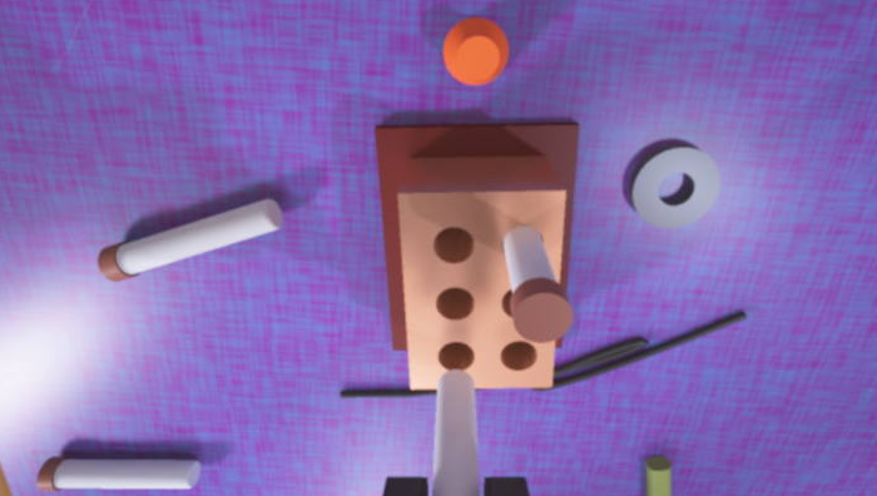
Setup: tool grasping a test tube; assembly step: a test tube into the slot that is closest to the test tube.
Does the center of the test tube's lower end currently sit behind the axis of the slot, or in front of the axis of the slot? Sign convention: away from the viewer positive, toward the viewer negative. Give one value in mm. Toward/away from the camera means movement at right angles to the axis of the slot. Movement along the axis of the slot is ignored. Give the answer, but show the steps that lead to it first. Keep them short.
Tip at (456, 382), slot at (456, 356)
Gap along the axis ≈ 10.7 mm
Pushed straight in, it lands at (456, 360)
Its miss has a component of 3.3 px away from the viewer
Scale that way ≈ 2.35 px/mm
Offset = 3.3 / 2.35 = 1.4 mm
Answer: 1.4
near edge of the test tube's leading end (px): (456, 369)
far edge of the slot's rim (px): (456, 371)
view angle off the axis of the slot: 40 degrees
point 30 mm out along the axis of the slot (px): (456, 426)
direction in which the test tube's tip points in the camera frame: [0.00, -0.38, 0.92]
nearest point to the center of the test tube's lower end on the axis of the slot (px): (456, 379)
